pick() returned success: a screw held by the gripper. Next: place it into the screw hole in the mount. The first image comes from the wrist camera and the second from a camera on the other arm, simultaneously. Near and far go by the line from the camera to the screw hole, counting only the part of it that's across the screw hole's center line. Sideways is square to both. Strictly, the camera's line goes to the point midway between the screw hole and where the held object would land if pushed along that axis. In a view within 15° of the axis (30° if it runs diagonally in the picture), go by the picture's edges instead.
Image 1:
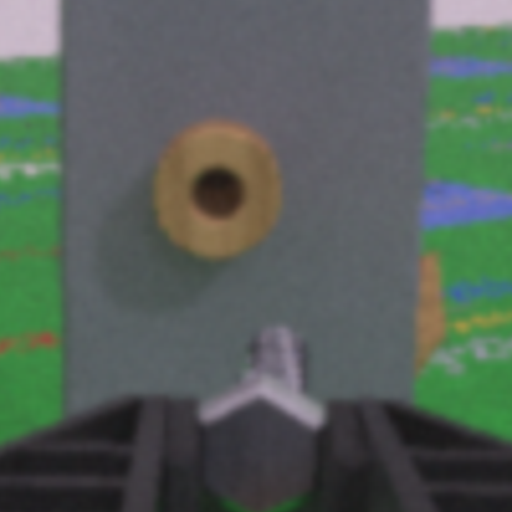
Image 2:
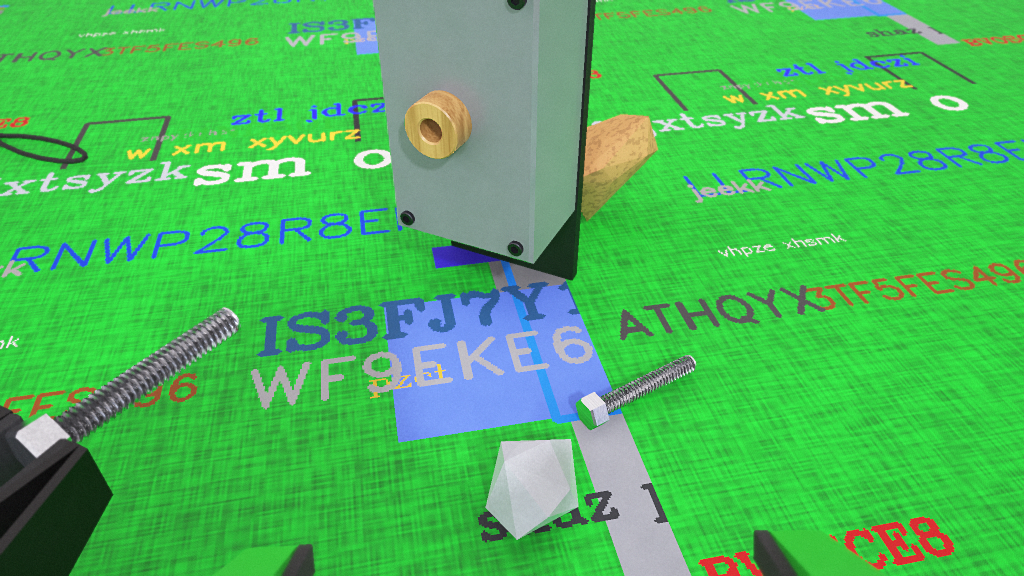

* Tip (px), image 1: (277, 356)
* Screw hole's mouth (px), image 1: (217, 194)
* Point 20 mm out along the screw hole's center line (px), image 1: (217, 221)
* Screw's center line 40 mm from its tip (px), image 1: (260, 449)
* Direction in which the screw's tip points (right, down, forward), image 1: [0.12, -0.22, 0.97]
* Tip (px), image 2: (231, 319)
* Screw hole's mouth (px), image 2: (430, 131)
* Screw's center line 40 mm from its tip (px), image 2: (40, 447)
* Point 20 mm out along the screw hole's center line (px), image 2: (391, 162)
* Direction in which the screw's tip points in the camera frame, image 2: [0.49, -0.48, 0.72]
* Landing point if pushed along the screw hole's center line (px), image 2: (446, 137)
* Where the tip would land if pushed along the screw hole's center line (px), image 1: (258, 198)

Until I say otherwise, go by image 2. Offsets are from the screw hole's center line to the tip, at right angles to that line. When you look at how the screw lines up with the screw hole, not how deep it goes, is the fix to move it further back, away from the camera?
Yes

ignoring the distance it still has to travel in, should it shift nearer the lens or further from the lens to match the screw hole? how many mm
further from the lens, 4 mm

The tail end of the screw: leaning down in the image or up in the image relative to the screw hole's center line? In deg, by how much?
Up, 6°

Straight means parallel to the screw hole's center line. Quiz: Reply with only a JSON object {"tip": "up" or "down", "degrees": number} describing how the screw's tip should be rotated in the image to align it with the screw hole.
{"tip": "up", "degrees": 6}

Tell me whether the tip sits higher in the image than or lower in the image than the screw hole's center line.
Lower
